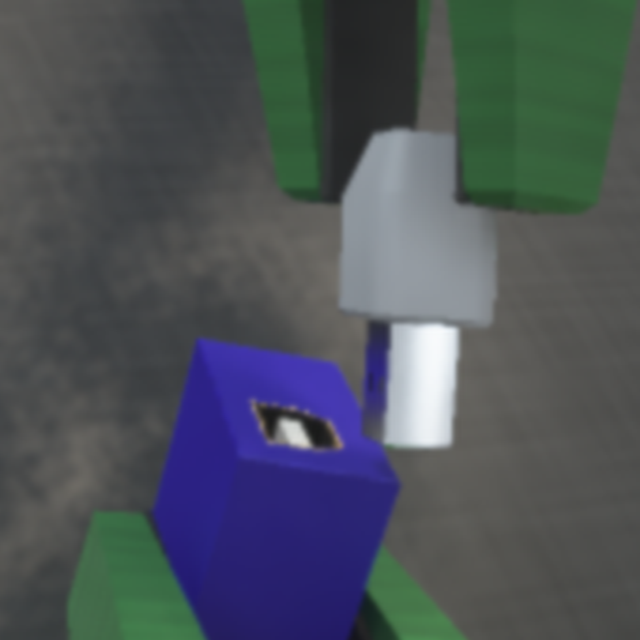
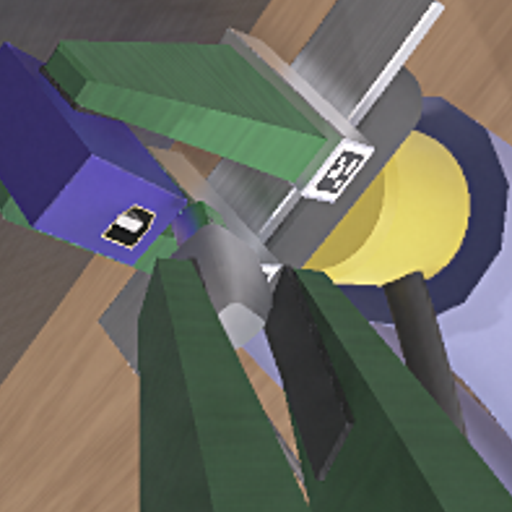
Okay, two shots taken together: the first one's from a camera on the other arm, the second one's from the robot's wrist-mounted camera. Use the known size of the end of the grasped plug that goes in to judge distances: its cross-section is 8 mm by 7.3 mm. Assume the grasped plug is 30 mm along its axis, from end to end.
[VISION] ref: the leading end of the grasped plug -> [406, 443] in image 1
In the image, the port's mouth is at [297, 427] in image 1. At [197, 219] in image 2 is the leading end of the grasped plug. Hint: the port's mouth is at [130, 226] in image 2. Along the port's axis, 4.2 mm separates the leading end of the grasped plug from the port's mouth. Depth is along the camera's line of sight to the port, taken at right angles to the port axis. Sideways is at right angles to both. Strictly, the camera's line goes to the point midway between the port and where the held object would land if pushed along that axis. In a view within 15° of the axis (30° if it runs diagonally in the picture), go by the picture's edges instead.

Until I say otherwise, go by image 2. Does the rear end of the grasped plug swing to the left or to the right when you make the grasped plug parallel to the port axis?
right
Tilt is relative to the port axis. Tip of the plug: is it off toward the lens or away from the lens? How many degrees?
Away from the lens, 16.8°
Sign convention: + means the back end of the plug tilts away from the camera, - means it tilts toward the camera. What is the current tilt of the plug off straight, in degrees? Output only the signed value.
-16.8
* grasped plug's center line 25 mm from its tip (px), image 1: [419, 187]
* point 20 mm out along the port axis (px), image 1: [347, 247]
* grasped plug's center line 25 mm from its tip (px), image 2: [228, 306]
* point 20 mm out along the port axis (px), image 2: [184, 299]
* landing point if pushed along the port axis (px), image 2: [186, 205]
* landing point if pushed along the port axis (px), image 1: [394, 480]
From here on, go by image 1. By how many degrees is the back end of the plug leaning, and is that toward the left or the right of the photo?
13.4°, toward the left.
